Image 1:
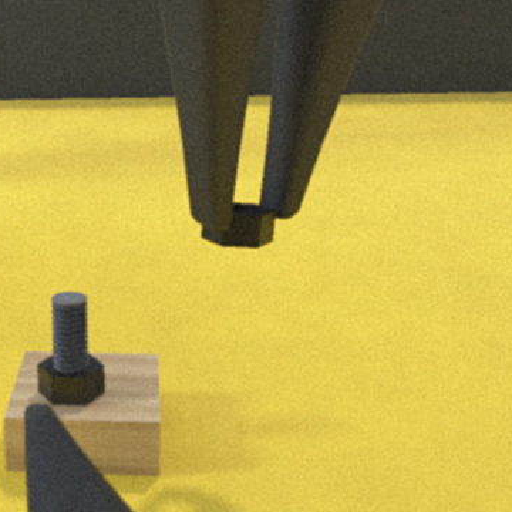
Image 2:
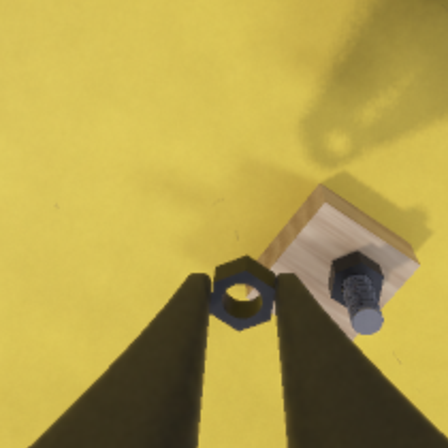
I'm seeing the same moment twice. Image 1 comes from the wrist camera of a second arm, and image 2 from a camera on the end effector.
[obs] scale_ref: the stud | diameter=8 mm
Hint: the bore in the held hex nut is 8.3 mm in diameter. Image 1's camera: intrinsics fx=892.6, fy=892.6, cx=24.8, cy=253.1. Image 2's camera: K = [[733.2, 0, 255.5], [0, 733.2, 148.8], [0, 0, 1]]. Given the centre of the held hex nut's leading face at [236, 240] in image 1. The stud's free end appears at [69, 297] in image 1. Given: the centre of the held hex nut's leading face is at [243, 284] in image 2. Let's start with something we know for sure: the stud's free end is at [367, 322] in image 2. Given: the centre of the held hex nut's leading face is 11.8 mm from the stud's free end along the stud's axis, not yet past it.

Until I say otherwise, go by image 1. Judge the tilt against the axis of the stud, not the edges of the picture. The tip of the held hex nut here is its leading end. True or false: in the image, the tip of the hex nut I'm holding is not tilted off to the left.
False
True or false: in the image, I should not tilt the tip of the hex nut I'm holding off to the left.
True
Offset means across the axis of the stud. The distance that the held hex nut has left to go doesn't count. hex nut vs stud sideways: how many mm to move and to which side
35 mm, left
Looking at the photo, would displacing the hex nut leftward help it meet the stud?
Yes
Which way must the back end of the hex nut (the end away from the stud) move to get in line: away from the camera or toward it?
Toward it
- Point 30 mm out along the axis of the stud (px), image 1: [66, 157]
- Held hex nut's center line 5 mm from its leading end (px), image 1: [238, 217]
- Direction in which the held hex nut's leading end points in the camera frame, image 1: [-0.02, 0.96, 0.26]
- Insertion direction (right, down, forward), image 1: [0.04, 0.95, 0.29]
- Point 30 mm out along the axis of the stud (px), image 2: [393, 408]
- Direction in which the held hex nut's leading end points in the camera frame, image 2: [0.04, -0.36, 0.93]
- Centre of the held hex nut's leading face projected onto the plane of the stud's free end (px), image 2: [243, 257]
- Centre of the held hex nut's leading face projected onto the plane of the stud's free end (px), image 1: [234, 294]
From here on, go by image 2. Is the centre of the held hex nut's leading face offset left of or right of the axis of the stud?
Left
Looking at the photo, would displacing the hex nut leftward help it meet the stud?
No
